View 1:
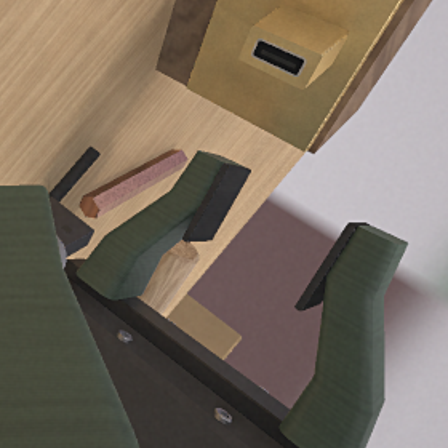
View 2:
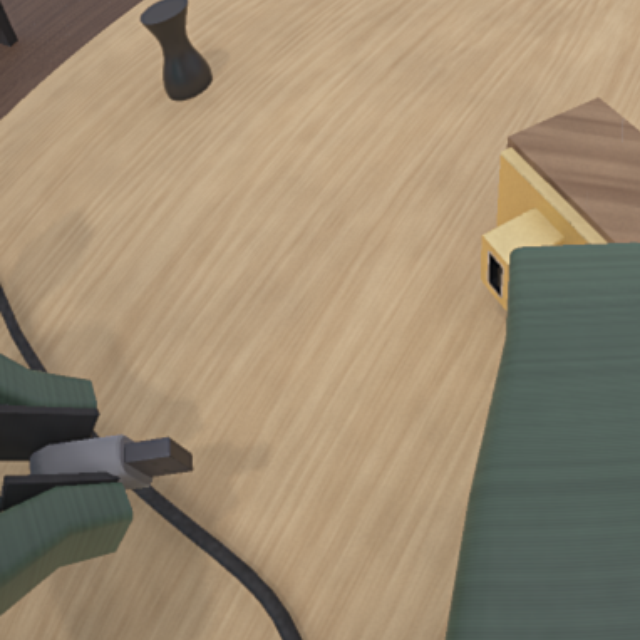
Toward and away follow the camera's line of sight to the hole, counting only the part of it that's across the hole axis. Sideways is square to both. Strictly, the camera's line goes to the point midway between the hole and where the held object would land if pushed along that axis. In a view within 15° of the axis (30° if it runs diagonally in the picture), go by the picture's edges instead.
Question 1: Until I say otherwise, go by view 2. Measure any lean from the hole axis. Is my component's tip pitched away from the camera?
No.
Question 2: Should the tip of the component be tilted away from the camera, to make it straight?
Yes
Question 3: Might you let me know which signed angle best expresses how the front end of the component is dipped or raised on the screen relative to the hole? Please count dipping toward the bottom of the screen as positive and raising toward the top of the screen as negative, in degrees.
+18°
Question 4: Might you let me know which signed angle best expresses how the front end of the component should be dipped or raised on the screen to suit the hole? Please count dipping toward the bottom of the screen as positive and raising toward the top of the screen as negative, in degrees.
-18°
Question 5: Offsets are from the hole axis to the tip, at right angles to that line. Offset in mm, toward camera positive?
-1.0 mm
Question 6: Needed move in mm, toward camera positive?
1.0 mm
